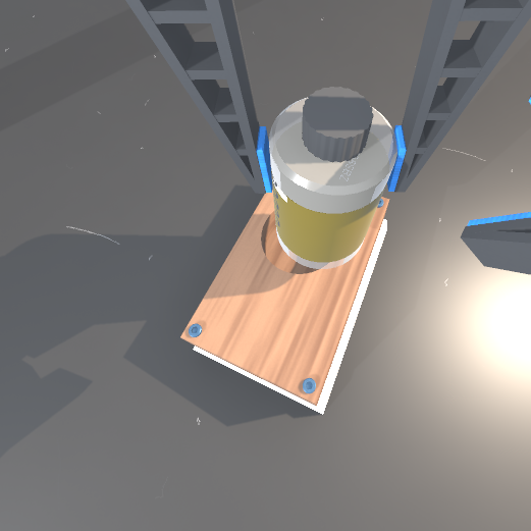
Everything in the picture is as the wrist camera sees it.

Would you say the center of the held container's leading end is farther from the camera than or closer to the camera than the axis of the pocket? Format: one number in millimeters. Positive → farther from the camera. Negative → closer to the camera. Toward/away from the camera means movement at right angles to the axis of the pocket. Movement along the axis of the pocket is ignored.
-8

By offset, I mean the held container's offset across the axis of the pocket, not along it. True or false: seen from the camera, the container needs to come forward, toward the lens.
False

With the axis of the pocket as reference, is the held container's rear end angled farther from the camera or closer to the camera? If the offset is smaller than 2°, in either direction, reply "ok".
ok

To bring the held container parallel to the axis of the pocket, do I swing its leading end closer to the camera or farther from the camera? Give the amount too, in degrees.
0°

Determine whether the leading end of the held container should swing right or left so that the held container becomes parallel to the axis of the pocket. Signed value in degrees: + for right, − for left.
4

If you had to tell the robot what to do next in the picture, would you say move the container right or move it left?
I'd say move it left.

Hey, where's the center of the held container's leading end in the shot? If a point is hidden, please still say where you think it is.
(320, 227)

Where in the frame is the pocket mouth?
(301, 235)

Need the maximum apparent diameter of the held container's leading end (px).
80

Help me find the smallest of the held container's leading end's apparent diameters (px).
72

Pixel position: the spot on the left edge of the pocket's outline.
(261, 238)

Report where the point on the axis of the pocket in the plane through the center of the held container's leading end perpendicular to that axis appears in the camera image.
(298, 214)

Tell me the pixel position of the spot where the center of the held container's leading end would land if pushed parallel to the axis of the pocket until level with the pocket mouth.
(321, 247)

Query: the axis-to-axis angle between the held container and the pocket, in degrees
4
